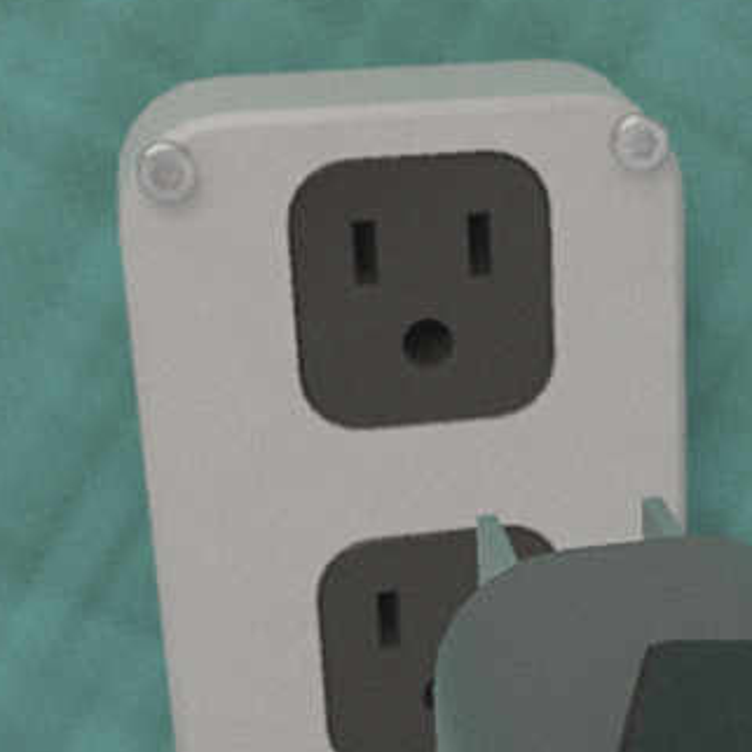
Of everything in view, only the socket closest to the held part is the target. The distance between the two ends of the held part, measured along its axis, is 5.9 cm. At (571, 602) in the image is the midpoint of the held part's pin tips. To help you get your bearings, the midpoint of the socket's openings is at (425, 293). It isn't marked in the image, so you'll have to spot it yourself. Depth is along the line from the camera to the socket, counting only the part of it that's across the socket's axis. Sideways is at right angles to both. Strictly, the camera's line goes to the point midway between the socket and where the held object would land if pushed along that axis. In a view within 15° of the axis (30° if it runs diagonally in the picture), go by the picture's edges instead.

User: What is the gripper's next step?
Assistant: It's lined up and straight, so slide it straight in.
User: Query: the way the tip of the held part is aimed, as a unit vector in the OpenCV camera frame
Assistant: [-0.26, -0.36, 0.89]
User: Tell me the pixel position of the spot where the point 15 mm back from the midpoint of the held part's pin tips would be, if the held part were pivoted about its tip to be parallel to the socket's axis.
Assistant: (614, 691)
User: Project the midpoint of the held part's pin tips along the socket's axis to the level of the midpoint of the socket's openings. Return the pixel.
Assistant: (422, 292)
